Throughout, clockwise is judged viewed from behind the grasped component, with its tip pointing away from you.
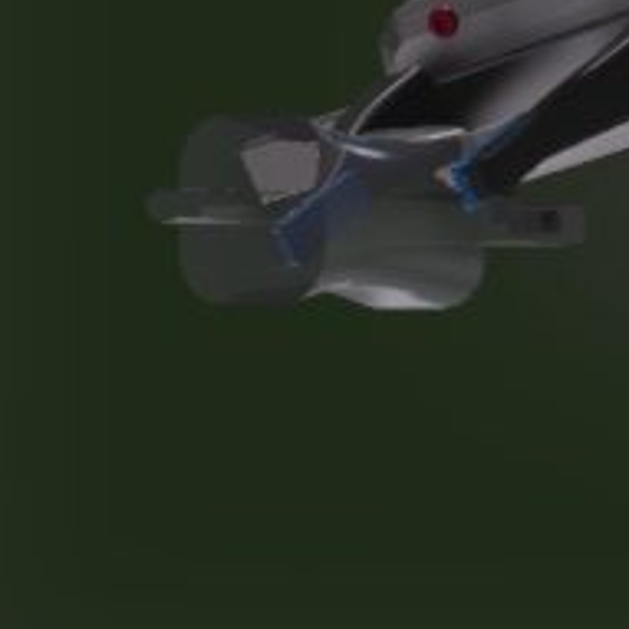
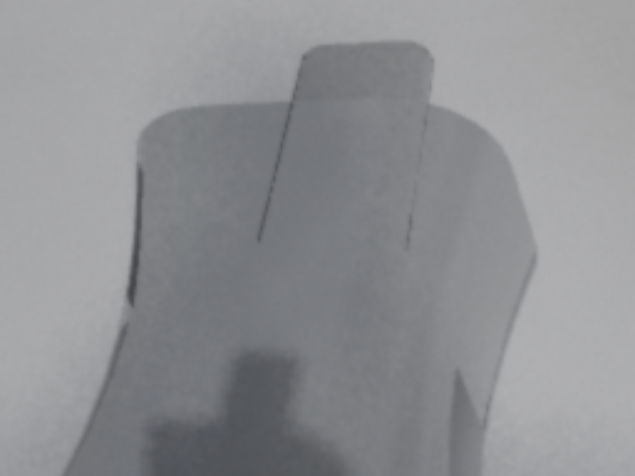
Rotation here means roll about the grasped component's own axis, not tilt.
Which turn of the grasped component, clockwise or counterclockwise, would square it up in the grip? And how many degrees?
clockwise, 15°
